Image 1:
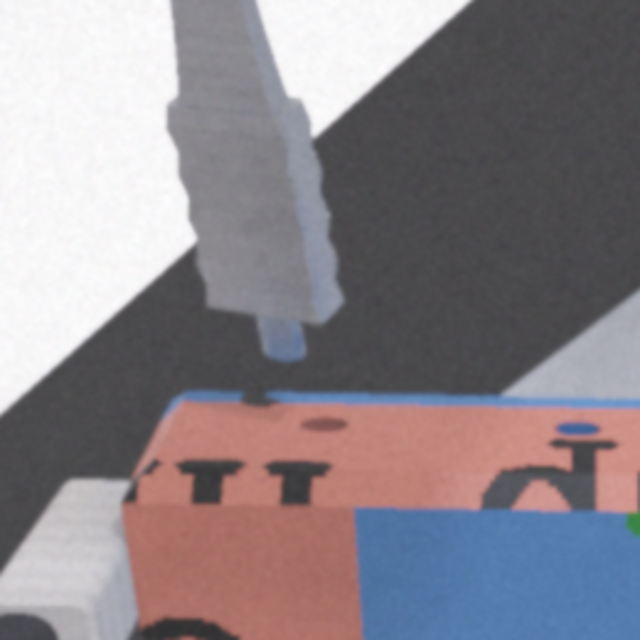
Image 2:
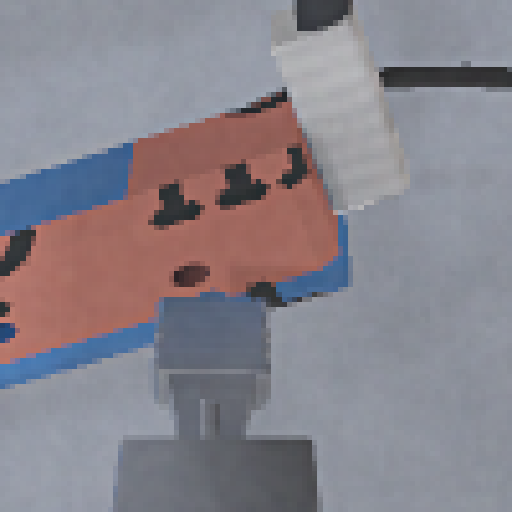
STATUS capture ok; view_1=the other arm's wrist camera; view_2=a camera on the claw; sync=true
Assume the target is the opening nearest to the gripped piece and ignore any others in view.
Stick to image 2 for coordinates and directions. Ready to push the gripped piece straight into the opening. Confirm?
Not yet. Tilt the gripped piece's back end 8.1° away from the camera, pivoting on its tip. Roll it 20.0° counterclockwise, as seen from its back end. Shift the gripped piece 2.6 mm left and 1.1 mm away from the camera. Then push it straight in.
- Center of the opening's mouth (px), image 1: (324, 424)
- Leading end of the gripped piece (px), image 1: (285, 353)
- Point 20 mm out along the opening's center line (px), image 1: (307, 199)
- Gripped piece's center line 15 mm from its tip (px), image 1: (251, 188)
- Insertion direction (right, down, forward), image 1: [-0.01, 0.87, 0.49]
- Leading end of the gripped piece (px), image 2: (213, 299)
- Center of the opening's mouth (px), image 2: (190, 275)
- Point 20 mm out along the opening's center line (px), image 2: (181, 376)
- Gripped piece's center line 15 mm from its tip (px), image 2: (212, 358)
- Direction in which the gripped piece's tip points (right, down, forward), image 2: [-0.03, -0.43, 0.90]
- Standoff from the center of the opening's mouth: 6.6 mm
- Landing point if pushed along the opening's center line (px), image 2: (216, 268)
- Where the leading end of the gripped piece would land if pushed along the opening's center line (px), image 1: (291, 423)
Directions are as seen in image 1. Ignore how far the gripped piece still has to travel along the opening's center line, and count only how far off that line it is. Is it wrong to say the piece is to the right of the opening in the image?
Yes
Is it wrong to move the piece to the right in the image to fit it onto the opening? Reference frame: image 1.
No
